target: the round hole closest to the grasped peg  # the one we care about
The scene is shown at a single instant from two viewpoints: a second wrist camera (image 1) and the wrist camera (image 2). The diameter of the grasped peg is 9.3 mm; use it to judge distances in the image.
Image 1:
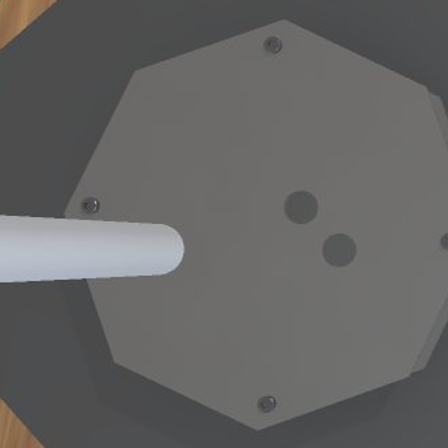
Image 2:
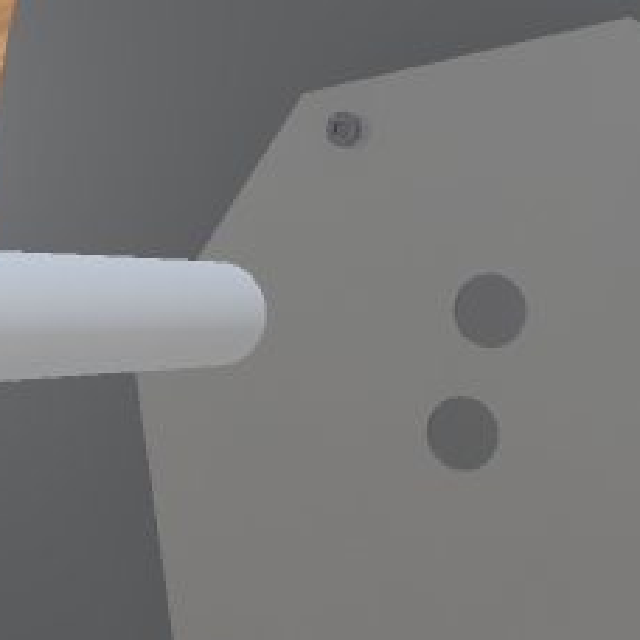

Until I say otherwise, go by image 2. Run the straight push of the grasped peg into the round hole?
Yes. It's lined up and straight, so push it straight in.
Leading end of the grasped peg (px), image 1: (158,249)
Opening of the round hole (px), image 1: (339,250)
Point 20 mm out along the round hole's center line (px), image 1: (309,250)
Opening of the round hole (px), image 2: (489,310)
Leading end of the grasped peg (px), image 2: (218,313)
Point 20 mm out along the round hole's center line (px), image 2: (441,311)
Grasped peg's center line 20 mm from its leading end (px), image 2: (109,314)
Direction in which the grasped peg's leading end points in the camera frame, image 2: [0.45, 0.03, 0.89]
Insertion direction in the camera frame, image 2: [0.45, 0.03, 0.89]
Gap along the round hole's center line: 82.5 mm
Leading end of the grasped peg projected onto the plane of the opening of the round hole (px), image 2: (489,311)
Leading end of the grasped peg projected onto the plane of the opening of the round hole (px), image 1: (339,249)
